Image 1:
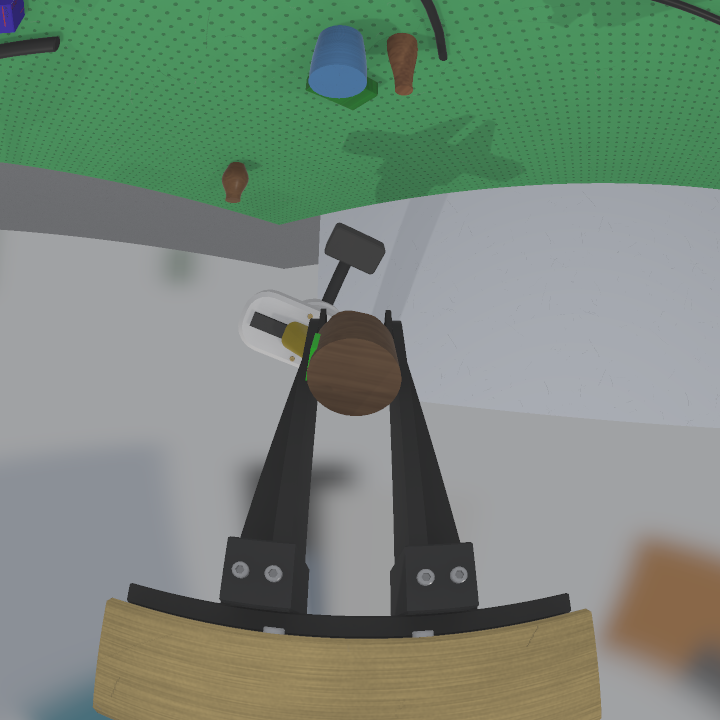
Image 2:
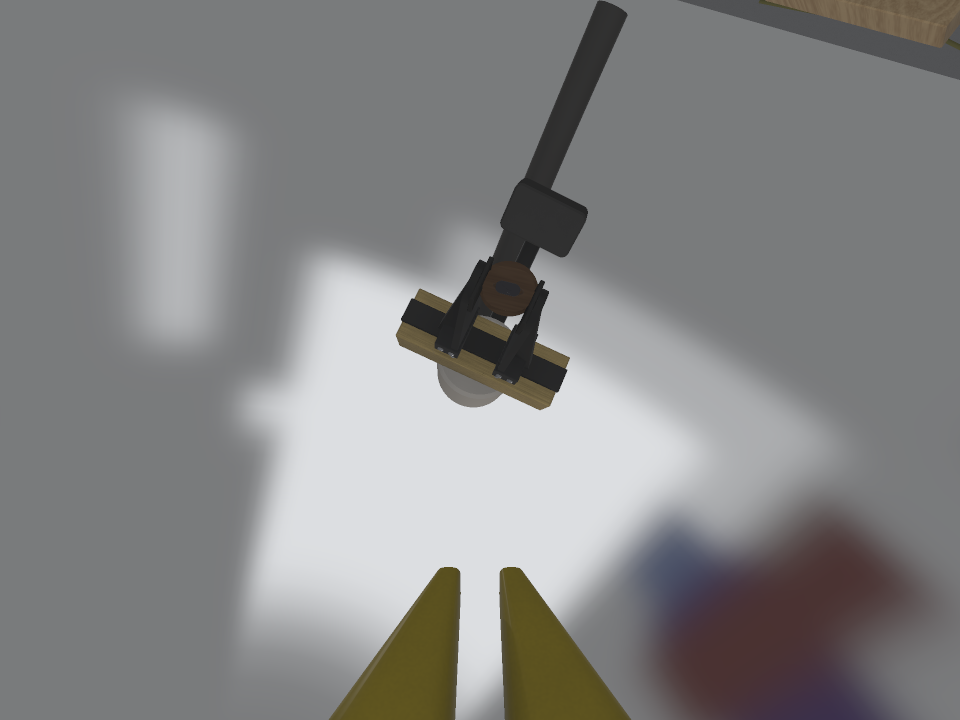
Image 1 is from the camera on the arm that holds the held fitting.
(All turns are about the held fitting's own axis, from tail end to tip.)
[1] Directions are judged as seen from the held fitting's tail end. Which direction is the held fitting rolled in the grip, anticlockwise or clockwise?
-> Clockwise
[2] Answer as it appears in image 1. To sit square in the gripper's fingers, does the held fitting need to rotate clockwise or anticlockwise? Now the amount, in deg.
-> 10.6° anticlockwise
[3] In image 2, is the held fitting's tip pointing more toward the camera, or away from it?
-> Toward
